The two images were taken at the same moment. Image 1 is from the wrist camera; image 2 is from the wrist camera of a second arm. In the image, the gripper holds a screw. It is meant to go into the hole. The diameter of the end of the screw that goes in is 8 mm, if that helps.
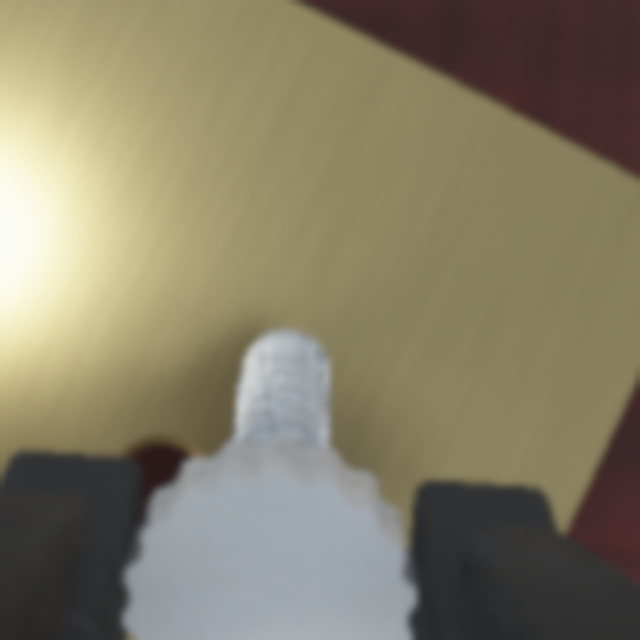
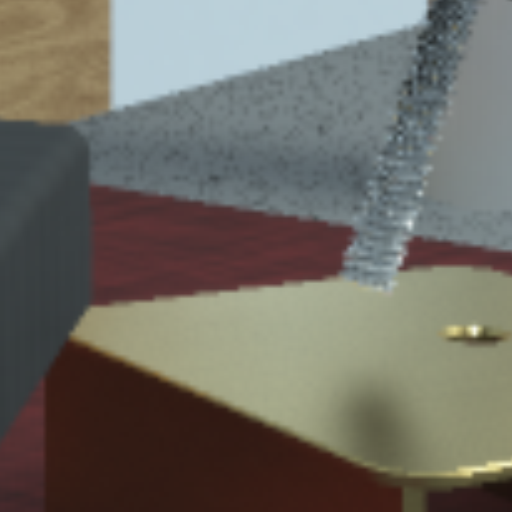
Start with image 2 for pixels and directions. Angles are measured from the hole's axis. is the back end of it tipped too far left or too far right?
right
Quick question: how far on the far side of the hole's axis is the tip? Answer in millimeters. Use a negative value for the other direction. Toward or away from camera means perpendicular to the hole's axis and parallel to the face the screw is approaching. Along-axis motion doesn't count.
-5.4
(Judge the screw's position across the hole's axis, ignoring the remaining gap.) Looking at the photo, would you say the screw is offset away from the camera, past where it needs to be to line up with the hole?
No
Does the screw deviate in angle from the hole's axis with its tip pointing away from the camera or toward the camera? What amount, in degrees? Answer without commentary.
Toward, 6°
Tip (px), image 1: [286, 369]
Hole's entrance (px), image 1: [161, 486]
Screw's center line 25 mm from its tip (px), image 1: [280, 459]
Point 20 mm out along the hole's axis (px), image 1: [186, 518]
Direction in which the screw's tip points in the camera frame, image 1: [0.07, -0.34, 0.94]
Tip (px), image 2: [365, 286]
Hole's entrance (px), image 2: [474, 334]
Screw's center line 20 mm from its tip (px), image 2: [410, 143]
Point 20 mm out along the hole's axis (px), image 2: [480, 190]
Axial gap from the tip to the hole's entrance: 7.4 mm
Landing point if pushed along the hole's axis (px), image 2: [363, 340]
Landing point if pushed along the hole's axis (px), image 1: [273, 363]
